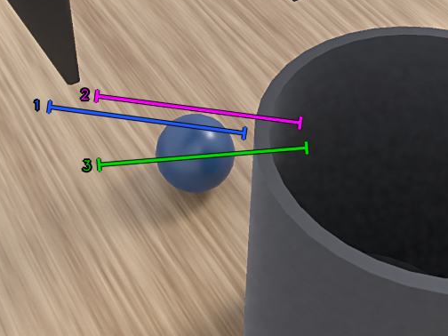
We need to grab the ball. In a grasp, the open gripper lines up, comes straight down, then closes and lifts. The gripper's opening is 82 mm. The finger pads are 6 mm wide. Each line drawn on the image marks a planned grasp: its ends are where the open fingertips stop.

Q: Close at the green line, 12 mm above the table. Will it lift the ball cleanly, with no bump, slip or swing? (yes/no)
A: yes
